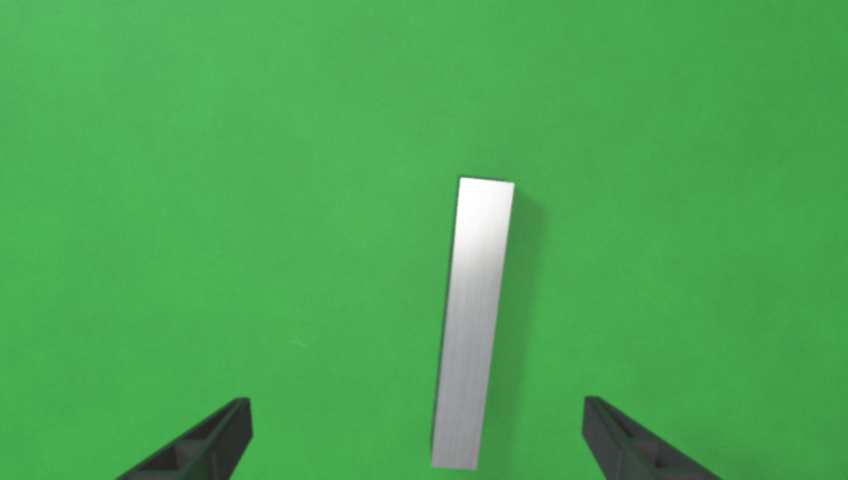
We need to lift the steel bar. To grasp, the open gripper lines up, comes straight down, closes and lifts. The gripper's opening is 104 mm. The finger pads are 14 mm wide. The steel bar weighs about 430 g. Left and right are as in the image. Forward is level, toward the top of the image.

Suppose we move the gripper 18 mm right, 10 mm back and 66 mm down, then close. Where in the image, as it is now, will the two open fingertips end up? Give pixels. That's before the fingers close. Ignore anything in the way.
(343, 352) and (570, 351)

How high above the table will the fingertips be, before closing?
7 mm

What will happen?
It's held firmly, and lifts cleanly.
